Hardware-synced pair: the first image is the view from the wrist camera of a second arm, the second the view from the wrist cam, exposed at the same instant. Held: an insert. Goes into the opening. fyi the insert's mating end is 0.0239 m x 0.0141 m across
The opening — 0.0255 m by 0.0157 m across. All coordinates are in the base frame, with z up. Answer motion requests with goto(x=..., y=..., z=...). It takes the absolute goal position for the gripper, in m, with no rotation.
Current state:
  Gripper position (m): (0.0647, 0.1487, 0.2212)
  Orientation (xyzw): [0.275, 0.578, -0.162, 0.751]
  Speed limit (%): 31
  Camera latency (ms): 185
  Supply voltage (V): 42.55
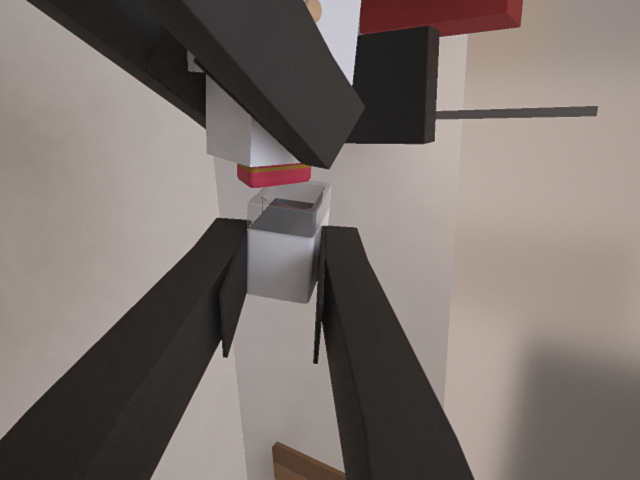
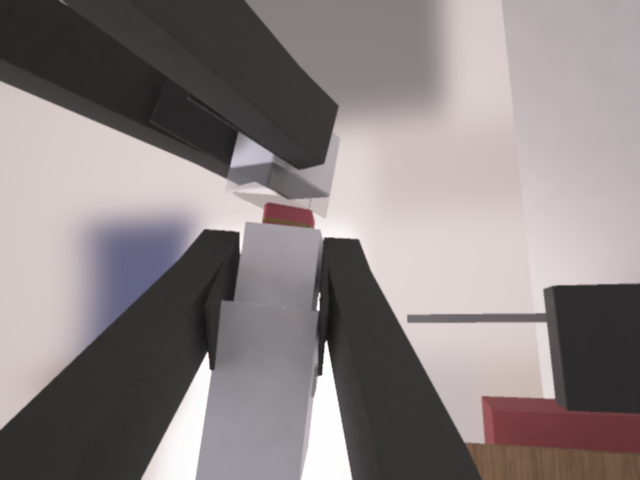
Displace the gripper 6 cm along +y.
goto(x=0.0647, y=0.2087, z=0.2212)
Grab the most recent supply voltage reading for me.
42.55 V
